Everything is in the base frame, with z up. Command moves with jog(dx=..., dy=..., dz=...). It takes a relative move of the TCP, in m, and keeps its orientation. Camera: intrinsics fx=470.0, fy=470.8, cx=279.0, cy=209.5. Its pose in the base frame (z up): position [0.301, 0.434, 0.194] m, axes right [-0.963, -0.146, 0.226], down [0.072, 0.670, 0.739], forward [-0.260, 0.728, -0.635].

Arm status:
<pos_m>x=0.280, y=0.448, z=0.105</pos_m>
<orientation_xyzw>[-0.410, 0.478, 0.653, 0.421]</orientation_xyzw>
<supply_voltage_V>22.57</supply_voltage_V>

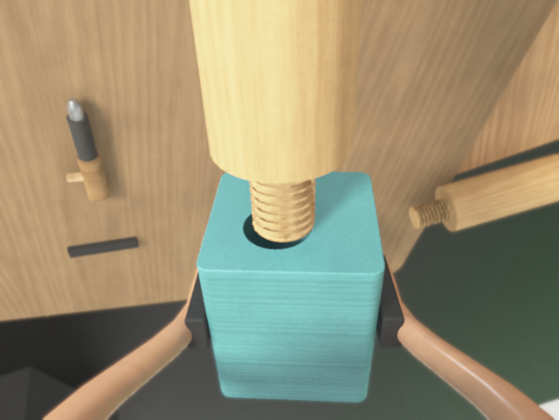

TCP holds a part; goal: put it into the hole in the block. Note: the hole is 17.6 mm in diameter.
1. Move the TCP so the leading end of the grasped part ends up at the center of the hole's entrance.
jog(dx=0.002, dy=0.000, dz=0.001)

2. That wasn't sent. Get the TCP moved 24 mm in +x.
jog(dx=0.024, dy=0.000, dz=0.000)
